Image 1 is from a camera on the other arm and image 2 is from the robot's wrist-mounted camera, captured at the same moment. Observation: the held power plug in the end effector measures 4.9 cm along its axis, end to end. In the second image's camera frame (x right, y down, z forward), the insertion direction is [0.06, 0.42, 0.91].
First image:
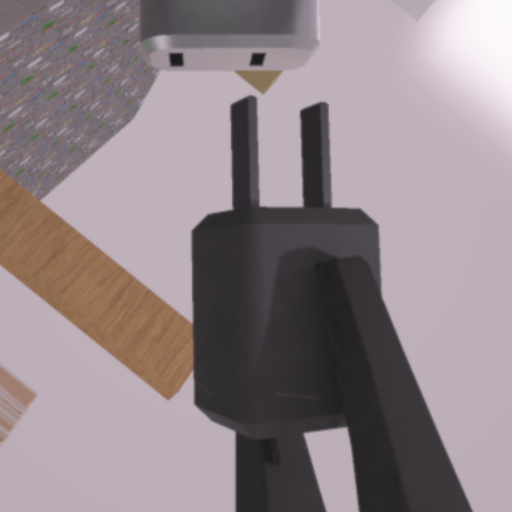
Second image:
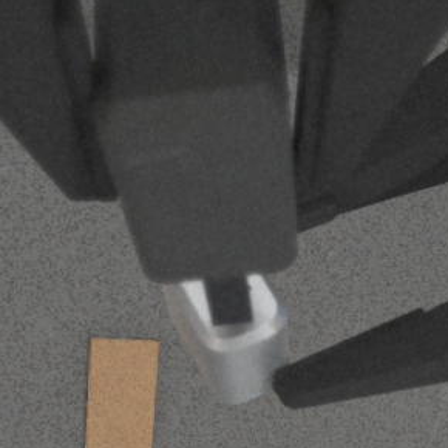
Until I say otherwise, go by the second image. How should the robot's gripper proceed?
Roll the held power plug 23 degrees anticlockwise, as seen from its tail end. Move the held power plug 2.2 mm to the left and 9.5 mm away from the viewer. Then slide it straight in.
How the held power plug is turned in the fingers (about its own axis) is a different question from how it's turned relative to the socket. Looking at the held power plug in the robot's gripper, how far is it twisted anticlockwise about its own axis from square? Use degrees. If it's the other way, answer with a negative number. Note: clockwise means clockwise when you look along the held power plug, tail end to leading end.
0
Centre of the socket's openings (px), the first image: (217, 59)
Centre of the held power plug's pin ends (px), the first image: (279, 102)
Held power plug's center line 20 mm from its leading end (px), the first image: (283, 229)
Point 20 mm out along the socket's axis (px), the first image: (219, 186)
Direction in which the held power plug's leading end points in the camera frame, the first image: [-0.02, -0.99, 0.11]
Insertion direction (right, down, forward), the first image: [-0.03, -0.99, 0.13]
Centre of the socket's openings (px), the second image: (213, 264)
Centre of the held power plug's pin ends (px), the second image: (230, 286)
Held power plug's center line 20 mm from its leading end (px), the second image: (215, 202)
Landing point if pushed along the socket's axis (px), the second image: (234, 310)
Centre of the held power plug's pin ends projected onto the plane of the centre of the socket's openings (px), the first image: (278, 61)
